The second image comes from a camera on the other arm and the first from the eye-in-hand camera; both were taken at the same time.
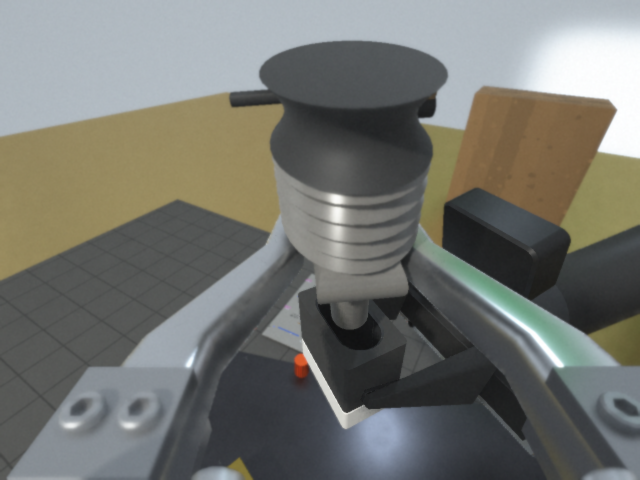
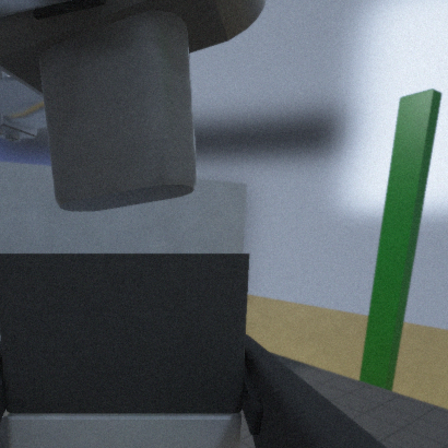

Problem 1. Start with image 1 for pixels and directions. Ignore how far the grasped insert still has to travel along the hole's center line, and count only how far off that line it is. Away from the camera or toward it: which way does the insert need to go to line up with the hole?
away
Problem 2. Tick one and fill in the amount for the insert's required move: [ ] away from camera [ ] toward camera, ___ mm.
Away from camera, 1.0 mm
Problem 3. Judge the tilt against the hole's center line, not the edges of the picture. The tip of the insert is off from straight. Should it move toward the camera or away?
toward
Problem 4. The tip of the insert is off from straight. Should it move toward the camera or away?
toward
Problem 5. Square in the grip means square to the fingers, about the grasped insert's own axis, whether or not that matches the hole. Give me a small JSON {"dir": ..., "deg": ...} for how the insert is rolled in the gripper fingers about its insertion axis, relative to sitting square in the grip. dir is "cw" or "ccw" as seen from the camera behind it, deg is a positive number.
{"dir": "ccw", "deg": 5}
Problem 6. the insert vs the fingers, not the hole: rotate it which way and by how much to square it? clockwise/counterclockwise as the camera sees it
clockwise, 5°
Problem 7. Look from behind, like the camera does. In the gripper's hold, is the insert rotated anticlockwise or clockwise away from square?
It's rotated anticlockwise by 5 degrees.
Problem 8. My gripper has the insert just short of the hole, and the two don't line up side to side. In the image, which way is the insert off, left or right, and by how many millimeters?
Left, 1.0 mm
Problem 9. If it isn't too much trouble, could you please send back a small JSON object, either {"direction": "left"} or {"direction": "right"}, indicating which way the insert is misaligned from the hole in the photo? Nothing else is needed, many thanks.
{"direction": "left"}
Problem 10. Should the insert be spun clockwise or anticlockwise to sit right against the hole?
anticlockwise
